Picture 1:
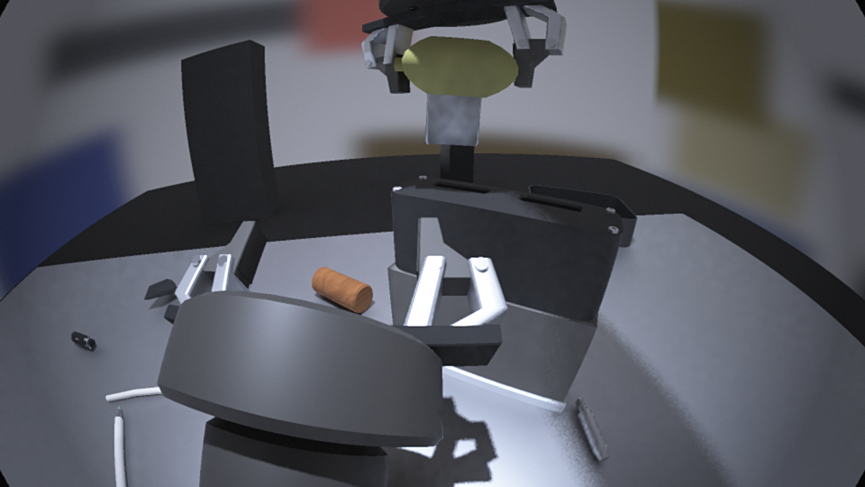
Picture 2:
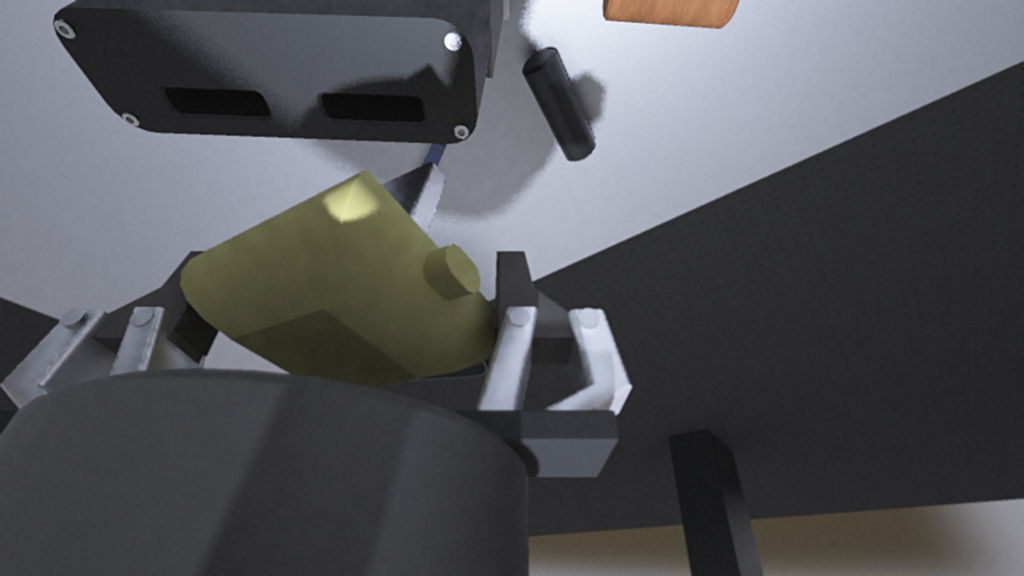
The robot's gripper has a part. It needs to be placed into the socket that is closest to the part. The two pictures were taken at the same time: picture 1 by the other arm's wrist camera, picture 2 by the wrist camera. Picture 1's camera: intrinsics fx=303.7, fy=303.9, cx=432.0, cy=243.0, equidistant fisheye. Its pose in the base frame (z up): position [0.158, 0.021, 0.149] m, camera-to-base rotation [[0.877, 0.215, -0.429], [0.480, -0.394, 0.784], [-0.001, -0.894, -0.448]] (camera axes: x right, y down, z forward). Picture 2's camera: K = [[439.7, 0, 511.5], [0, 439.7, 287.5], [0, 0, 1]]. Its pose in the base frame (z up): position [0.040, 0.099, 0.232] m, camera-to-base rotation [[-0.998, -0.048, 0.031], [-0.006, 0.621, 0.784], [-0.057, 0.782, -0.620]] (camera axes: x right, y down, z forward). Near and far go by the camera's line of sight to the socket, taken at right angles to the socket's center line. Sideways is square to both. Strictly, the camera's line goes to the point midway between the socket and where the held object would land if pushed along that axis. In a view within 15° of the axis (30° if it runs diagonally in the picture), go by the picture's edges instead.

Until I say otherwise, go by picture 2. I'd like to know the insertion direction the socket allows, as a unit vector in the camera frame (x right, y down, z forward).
[0.06, -0.78, 0.62]
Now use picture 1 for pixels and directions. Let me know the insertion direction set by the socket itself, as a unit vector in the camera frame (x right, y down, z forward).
[0.00, 0.89, 0.45]
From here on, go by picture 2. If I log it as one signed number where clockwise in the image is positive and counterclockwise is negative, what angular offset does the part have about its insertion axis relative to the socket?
-30°
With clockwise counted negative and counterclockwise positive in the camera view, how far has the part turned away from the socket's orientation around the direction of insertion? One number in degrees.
+30°
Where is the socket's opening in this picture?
(372, 109)
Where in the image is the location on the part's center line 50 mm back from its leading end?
(345, 316)
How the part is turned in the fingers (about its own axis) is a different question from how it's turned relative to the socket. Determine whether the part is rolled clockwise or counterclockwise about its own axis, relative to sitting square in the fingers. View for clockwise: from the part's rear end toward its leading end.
counterclockwise
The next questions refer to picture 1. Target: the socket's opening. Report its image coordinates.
(460, 187)
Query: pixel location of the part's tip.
(451, 143)
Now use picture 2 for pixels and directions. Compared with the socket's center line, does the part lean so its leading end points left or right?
right
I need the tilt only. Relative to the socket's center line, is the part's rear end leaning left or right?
left
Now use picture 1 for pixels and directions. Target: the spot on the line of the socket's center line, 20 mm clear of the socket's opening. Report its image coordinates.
(461, 152)
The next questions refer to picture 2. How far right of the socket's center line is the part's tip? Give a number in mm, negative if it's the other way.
+16.6
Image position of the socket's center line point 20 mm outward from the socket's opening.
(355, 145)
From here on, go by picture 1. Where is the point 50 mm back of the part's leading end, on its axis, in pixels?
(456, 61)
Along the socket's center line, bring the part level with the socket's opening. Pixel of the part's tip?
(450, 179)
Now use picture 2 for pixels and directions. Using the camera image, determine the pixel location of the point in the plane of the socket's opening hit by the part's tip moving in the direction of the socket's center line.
(415, 144)
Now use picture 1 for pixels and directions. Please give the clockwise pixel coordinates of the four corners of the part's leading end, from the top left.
(426, 141), (474, 144), (476, 146), (426, 143)
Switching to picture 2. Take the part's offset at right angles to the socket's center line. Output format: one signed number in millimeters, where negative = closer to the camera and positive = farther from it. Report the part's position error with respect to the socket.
4.9
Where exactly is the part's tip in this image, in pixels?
(401, 187)
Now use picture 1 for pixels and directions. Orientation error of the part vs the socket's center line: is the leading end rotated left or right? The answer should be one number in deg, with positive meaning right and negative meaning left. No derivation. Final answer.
-3
